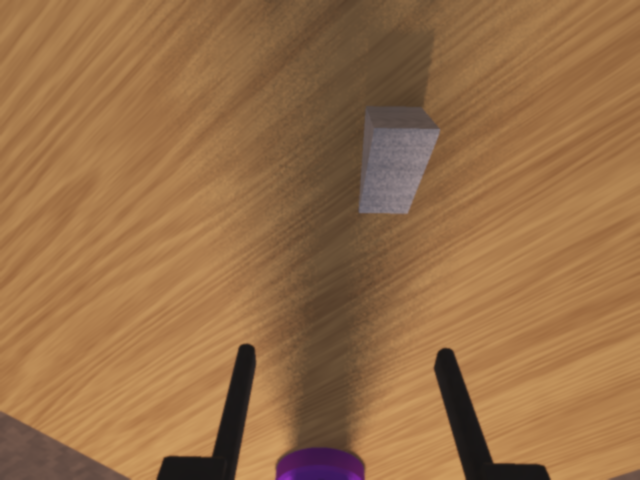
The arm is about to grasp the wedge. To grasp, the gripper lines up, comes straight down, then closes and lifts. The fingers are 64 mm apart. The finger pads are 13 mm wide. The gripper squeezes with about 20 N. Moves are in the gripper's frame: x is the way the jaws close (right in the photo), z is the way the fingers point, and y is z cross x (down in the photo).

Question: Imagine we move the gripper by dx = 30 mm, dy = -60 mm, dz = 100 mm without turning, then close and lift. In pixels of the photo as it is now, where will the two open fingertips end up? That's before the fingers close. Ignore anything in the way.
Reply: (339, 113) and (469, 116)

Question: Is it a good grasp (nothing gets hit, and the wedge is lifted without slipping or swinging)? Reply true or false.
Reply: true

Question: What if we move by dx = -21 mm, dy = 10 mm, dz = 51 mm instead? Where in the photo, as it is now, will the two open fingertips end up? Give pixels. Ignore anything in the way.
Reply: (229, 284) and (361, 287)

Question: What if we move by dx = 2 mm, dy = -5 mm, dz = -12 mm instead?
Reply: (255, 370) and (450, 374)

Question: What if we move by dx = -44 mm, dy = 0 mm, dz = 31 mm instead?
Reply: (163, 295) and (313, 298)

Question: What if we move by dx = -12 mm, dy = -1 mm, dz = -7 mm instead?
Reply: (219, 366) and (405, 370)
